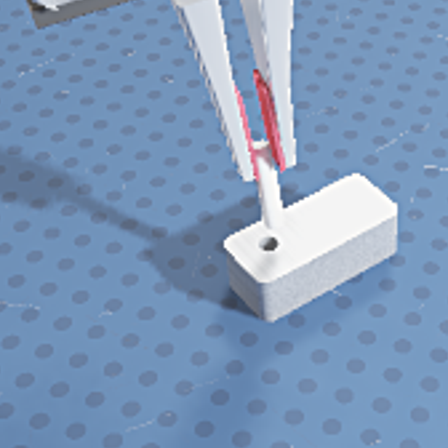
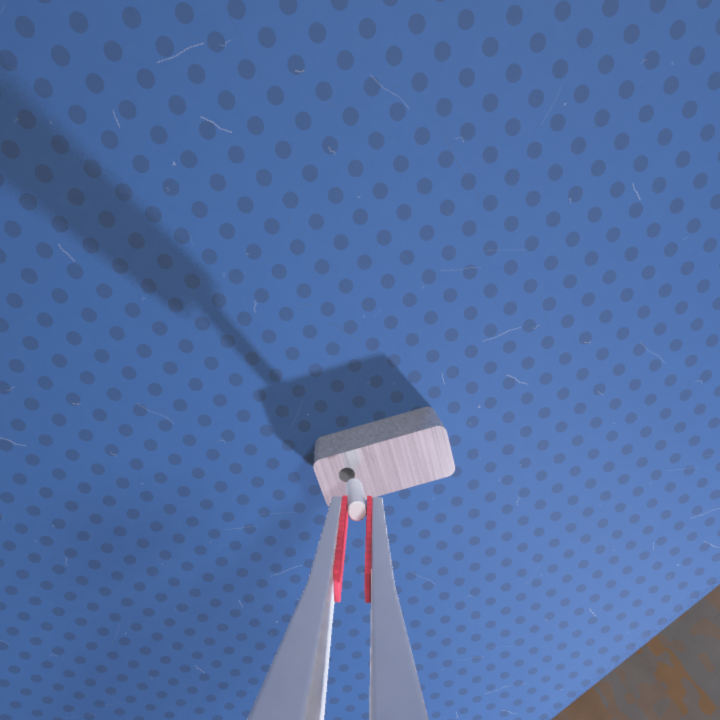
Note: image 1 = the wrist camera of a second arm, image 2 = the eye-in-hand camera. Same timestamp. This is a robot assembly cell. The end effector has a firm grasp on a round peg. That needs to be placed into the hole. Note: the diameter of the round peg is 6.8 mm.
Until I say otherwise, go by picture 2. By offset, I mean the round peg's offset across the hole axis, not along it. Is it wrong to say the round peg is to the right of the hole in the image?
No

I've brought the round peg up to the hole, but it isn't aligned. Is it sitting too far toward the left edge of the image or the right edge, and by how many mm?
The right edge, 3 mm

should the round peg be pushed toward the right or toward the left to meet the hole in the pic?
toward the left

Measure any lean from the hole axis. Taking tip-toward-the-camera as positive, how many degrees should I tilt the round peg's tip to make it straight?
19 degrees
